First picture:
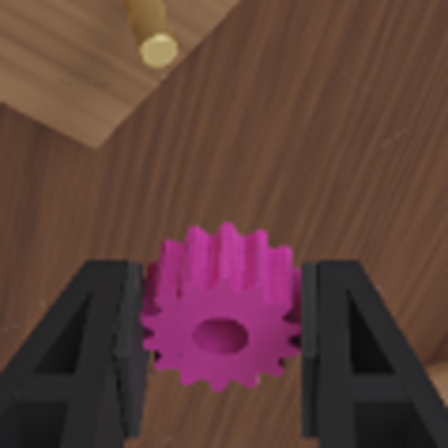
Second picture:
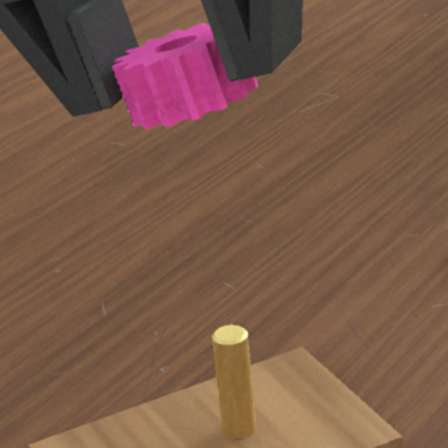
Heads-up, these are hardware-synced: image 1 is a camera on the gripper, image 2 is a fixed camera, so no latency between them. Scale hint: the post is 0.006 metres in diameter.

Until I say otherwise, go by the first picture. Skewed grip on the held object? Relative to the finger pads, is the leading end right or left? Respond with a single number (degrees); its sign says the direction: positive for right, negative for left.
0
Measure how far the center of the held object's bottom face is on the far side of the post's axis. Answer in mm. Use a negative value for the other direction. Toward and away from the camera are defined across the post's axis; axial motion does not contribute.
4
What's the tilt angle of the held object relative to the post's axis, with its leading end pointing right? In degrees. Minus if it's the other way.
15
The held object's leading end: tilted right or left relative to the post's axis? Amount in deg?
15° right
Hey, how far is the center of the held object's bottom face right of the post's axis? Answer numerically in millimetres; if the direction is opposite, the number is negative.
-1
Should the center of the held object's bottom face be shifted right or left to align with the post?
right
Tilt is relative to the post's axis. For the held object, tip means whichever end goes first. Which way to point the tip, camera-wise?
Toward the camera.
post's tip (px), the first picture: (159, 53)
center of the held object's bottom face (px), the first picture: (224, 281)
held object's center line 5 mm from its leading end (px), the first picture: (222, 309)
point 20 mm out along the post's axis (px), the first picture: (186, 137)
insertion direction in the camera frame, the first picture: [-0.27, -0.64, 0.72]
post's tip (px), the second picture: (229, 332)
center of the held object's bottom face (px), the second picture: (195, 102)
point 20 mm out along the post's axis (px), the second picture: (219, 229)
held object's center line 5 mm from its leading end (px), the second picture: (184, 72)
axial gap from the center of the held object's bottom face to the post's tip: 44 mm
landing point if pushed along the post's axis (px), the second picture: (220, 344)
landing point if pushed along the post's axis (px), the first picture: (158, 73)
